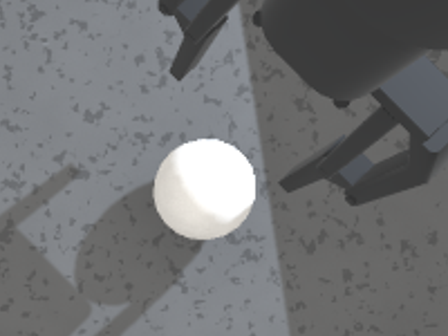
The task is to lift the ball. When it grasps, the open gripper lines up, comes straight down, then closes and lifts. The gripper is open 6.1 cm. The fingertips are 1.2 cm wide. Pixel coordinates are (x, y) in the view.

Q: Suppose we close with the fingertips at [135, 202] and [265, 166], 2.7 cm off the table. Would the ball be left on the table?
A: No.
